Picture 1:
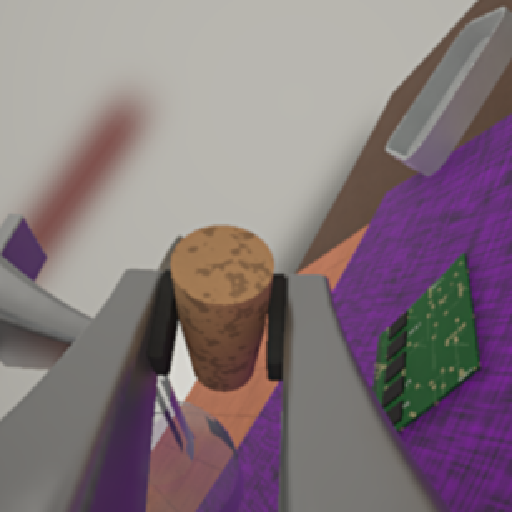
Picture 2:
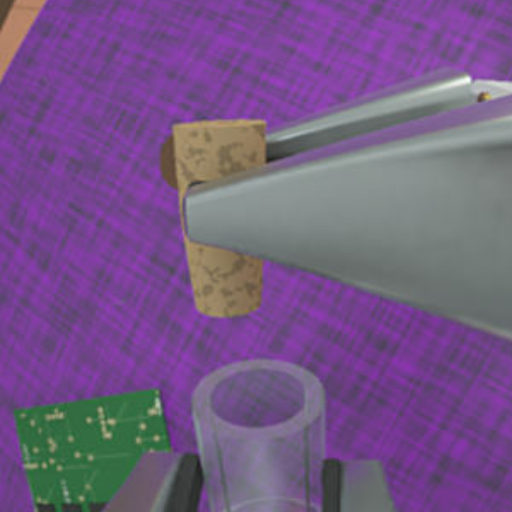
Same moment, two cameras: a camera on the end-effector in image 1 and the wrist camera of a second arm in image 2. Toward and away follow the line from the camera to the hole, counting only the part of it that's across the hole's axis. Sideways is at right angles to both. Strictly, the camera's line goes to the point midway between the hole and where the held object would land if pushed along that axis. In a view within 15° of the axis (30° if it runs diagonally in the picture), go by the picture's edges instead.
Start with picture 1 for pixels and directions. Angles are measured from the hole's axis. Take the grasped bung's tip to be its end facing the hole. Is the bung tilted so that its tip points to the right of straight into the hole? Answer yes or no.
no
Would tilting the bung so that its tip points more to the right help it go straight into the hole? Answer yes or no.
yes
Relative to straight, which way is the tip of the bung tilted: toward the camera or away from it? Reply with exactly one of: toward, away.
away
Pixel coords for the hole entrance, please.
[120, 391]
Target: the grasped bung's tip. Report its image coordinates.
[223, 364]
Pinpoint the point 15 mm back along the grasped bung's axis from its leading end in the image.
[222, 320]
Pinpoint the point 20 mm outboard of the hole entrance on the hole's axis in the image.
[90, 334]
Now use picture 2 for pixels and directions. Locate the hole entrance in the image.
[258, 396]
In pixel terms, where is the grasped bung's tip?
[228, 303]
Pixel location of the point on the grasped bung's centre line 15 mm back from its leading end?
[223, 215]
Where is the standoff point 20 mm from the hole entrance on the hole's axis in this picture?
[249, 266]
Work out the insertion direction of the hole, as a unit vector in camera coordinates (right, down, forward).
[-0.01, 0.91, 0.42]
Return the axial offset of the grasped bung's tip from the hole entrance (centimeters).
0.48
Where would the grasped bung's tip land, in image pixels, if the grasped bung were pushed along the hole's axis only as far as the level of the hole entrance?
[231, 328]
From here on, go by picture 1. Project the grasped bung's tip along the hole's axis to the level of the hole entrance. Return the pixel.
[226, 377]
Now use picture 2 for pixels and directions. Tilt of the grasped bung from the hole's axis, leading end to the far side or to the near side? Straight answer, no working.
near side
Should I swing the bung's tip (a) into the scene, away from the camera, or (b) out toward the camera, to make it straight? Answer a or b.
a
